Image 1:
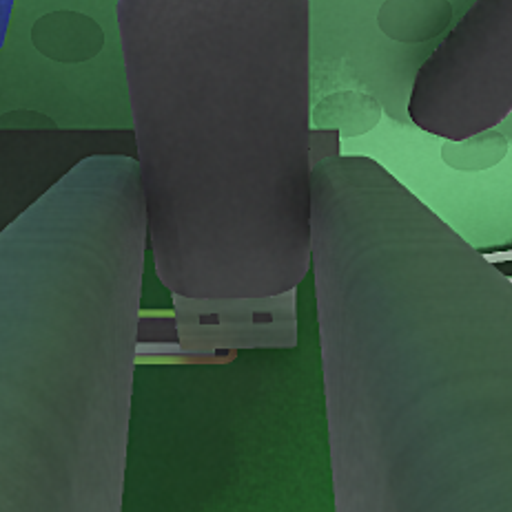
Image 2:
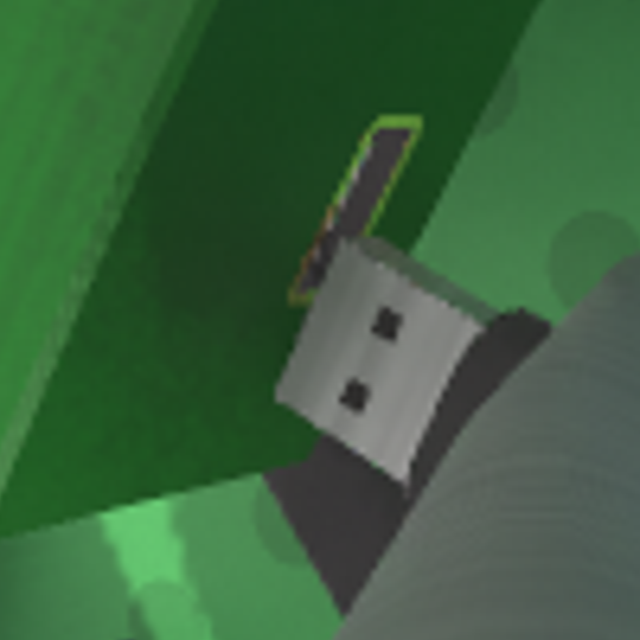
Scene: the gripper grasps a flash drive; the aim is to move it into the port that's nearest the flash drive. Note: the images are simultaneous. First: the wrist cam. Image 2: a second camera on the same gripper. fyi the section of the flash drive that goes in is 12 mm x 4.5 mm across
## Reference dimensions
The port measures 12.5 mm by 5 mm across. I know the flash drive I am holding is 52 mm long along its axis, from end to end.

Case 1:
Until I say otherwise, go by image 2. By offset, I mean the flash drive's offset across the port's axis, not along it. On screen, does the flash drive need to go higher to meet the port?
Yes
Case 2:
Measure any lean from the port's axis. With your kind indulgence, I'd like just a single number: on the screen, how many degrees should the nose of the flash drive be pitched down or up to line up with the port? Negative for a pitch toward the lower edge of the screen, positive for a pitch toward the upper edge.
+3°
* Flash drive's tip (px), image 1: (238, 331)
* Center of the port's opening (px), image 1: (168, 336)
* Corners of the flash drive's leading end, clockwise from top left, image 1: (180, 315), (295, 311), (297, 348), (179, 351)
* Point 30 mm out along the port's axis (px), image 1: (157, 146)
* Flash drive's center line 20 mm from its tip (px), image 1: (228, 210)
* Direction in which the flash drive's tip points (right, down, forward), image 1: [0.05, 0.64, 0.77]
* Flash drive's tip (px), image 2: (322, 314)
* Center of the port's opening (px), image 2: (354, 210)
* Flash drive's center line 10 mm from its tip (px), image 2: (440, 390)
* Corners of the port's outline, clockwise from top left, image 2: (376, 126), (415, 126), (334, 289), (294, 294)
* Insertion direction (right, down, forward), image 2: [-0.78, -0.55, 0.29]
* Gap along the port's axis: 1.4 mm
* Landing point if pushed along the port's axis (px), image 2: (306, 303)
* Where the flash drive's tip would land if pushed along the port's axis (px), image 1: (238, 339)
